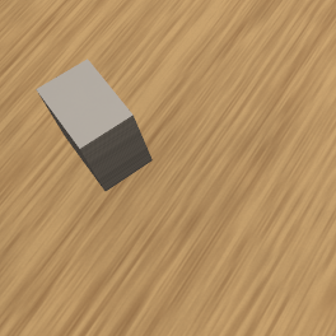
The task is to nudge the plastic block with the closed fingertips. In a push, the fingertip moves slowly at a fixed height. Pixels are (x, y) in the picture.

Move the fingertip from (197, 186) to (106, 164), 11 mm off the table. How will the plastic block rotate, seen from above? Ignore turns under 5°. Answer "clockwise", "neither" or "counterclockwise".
clockwise
